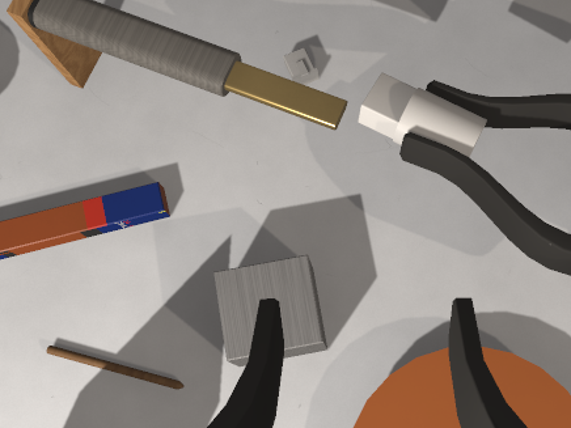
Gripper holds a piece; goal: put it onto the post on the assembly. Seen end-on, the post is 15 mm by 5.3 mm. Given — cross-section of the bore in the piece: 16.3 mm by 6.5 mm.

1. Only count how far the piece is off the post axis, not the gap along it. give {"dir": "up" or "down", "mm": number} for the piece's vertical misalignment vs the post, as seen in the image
{"dir": "up", "mm": 11.5}

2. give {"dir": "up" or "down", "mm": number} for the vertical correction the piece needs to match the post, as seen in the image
{"dir": "down", "mm": 11.5}

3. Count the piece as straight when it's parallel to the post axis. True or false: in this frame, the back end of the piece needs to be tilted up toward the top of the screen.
True

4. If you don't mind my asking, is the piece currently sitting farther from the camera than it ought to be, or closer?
closer
